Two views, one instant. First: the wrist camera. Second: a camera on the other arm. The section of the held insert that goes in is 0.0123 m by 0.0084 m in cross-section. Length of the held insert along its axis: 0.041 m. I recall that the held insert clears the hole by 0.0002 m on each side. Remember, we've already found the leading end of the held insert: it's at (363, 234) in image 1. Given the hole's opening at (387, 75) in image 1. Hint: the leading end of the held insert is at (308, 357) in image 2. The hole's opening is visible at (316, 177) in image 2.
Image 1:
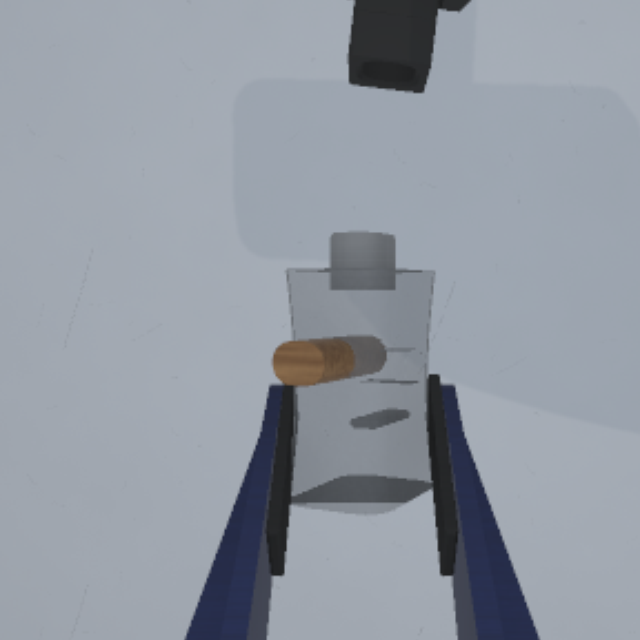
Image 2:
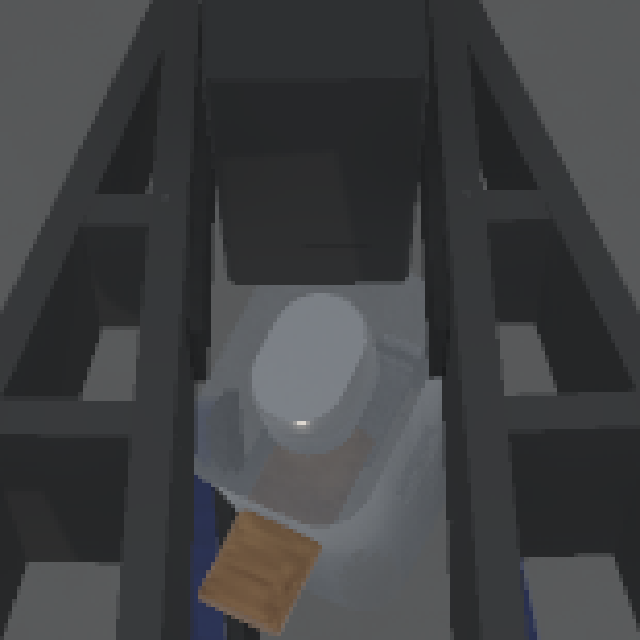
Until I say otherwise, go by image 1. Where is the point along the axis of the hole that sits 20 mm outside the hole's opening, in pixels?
(372, 199)
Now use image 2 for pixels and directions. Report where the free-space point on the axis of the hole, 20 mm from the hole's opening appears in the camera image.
(317, 285)
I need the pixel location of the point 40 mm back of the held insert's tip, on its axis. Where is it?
(358, 485)
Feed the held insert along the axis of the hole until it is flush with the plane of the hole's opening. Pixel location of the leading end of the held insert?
(305, 227)
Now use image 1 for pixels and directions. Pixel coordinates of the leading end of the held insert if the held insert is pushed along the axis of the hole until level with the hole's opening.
(383, 67)
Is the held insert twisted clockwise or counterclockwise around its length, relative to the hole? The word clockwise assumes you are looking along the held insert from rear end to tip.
Counterclockwise
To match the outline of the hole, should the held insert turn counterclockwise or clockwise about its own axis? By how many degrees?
Clockwise, 27 degrees
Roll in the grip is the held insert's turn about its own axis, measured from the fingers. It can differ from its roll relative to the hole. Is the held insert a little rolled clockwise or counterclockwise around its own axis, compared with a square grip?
Counterclockwise
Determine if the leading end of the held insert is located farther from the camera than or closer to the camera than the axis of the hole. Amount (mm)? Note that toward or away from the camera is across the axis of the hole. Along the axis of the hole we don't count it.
Closer, 4 mm
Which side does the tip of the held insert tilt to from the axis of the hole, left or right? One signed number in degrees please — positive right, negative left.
-7
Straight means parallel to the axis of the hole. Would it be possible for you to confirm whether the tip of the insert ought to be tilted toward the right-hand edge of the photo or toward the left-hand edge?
It ought to be tilted toward the right-hand edge.
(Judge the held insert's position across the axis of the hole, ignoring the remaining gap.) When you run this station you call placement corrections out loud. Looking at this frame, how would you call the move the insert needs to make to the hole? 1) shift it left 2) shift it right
2
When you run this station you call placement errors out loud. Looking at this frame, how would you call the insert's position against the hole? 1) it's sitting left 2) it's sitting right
1
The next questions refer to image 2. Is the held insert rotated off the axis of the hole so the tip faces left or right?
Left
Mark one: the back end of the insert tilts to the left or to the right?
right
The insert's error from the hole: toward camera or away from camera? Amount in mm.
Toward camera, 4 mm.
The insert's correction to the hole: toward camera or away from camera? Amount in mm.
Away from camera, 4 mm.
